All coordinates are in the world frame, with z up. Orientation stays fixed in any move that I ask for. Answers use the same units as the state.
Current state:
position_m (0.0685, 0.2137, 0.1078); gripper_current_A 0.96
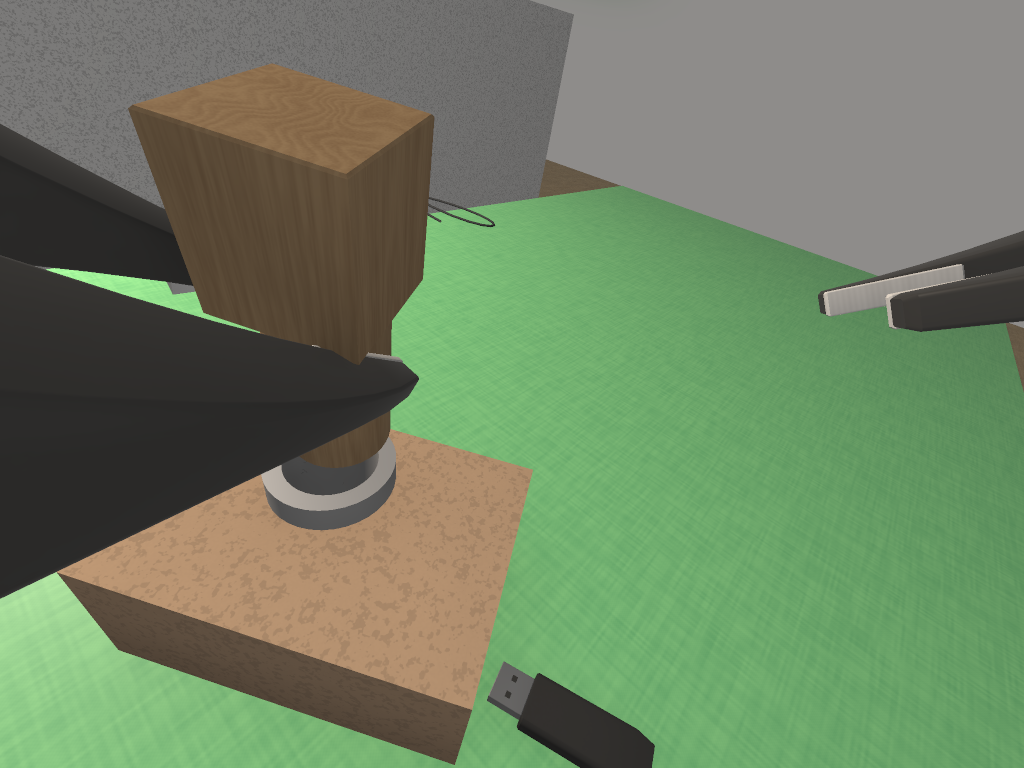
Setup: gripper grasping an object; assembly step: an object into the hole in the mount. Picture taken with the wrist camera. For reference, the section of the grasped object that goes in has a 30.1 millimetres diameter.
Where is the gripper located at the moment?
(0.0685, 0.2137, 0.1078)

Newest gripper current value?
0.96 A

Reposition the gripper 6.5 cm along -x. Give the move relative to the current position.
(-0.0650, 0.0000, 0.0000)

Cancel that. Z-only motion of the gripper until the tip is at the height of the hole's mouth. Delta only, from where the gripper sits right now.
(0.0000, 0.0000, -0.0147)
